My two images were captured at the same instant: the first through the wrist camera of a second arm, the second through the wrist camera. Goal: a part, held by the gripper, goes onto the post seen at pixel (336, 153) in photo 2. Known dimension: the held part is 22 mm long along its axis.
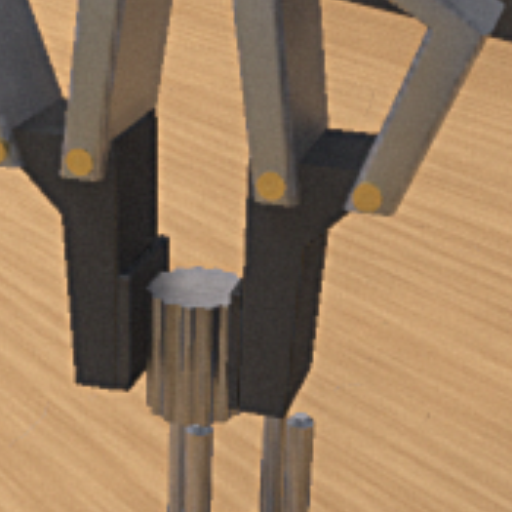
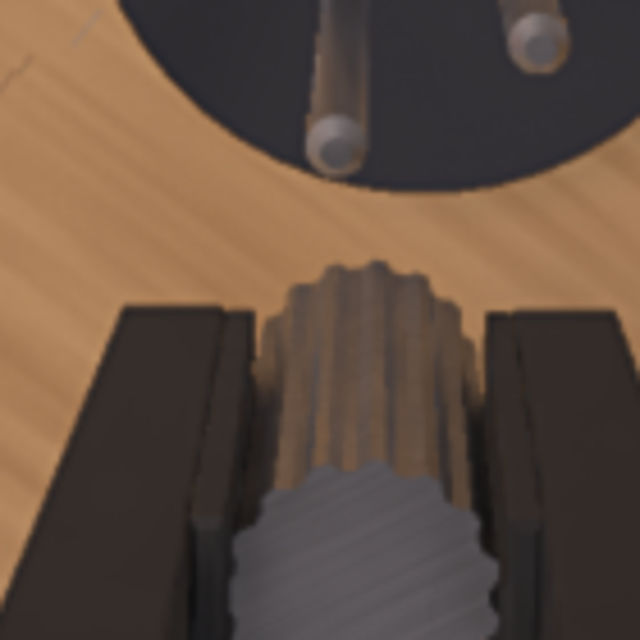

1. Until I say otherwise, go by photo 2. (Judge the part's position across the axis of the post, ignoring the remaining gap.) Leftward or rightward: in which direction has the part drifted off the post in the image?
Rightward
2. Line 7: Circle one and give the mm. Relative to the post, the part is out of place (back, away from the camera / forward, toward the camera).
Back, away from the camera, 12.0 mm
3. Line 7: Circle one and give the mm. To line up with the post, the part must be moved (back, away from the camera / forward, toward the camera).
Forward, toward the camera, 12.0 mm
